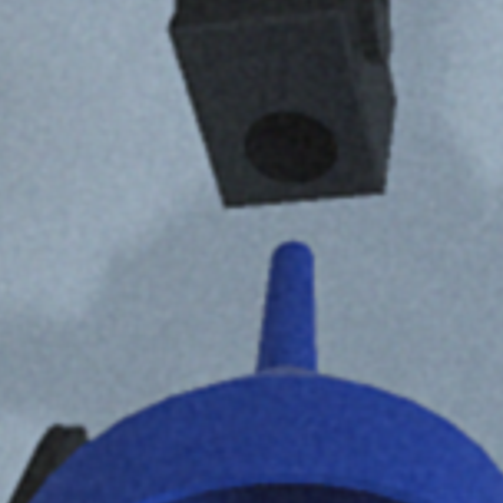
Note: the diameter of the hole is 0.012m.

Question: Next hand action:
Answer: Swing the gripped part's tail end 5 degrees left and 15 degrees farther from the camera, pivoting on its tip. Shift the gripped part 0.003 m left and 0.009 m closer to the camera. Then guide it straight in.

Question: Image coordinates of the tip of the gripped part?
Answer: (292, 259)

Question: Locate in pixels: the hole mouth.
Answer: (290, 148)

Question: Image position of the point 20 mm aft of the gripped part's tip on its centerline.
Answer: (286, 362)

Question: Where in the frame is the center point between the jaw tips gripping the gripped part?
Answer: (315, 456)

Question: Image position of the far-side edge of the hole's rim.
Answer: (282, 183)

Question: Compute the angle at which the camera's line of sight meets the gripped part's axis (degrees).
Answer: 31

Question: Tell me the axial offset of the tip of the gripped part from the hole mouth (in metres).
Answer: 0.010

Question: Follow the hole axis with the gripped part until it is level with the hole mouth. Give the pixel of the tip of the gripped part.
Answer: (303, 205)
